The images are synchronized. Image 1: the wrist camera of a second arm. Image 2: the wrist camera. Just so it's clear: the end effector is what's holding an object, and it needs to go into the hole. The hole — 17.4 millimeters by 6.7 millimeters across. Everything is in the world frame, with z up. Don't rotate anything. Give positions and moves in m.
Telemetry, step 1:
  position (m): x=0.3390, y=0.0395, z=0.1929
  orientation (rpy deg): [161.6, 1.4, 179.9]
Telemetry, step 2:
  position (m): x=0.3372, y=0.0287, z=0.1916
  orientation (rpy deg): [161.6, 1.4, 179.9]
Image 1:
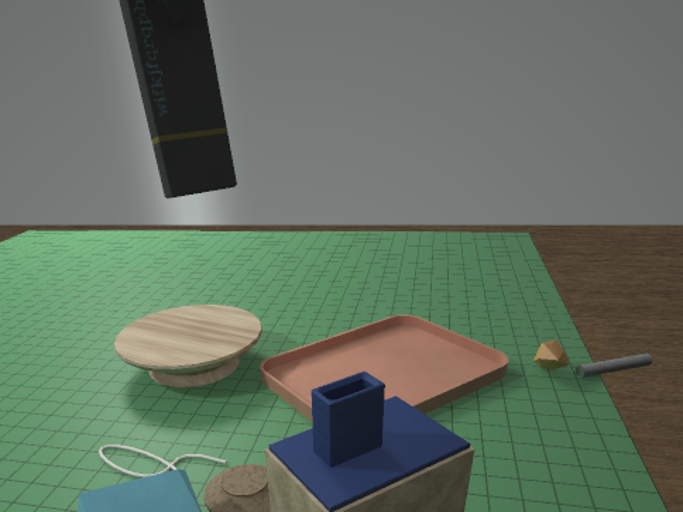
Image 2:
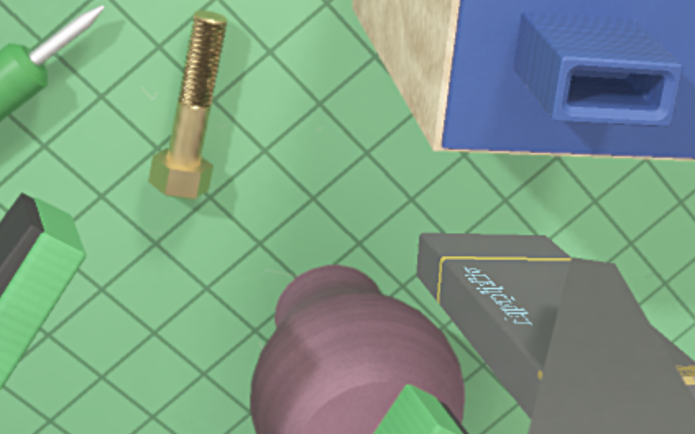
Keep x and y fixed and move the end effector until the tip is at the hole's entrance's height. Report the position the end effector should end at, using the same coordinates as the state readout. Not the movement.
x=0.3372, y=0.0287, z=0.1250
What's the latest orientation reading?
[161.6, 1.4, 179.9]
